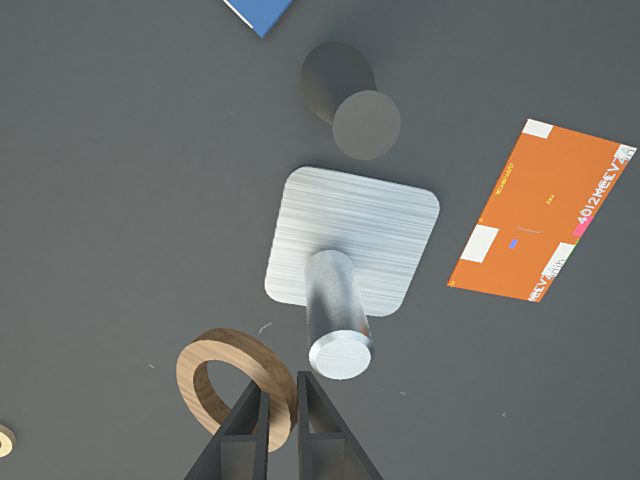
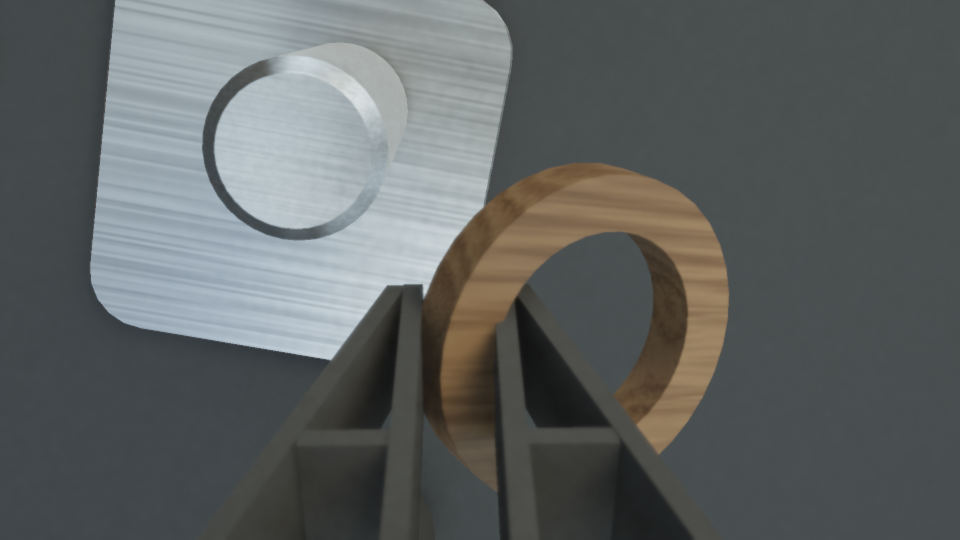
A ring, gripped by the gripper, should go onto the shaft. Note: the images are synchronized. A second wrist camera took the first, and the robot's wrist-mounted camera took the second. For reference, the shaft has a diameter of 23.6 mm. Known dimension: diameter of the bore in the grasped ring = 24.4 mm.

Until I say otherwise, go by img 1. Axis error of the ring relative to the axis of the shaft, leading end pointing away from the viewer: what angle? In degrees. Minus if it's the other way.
+7
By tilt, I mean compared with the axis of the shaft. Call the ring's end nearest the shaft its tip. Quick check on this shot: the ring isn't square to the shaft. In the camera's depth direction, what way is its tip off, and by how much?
Away from the camera, 7°
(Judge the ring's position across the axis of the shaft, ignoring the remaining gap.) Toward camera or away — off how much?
17.1 mm toward the camera.
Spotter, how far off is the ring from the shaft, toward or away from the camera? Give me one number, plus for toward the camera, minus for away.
+17.1 mm
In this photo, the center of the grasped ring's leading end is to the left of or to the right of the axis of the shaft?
Left
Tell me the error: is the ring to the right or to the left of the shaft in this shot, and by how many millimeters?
To the left, 31.1 millimeters
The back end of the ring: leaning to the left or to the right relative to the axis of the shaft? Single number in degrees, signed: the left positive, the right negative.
+28
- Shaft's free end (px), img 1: (342, 359)
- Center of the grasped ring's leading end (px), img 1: (242, 384)
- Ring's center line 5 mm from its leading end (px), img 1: (232, 396)
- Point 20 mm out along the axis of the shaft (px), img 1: (350, 407)
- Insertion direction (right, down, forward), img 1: [-0.07, -0.49, 0.87]
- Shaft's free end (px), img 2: (293, 152)
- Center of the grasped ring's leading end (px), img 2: (563, 326)
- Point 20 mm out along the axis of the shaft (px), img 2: (263, 177)
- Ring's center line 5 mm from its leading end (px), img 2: (590, 342)
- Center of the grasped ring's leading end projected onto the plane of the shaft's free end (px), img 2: (544, 272)
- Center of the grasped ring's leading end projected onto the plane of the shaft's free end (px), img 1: (249, 326)
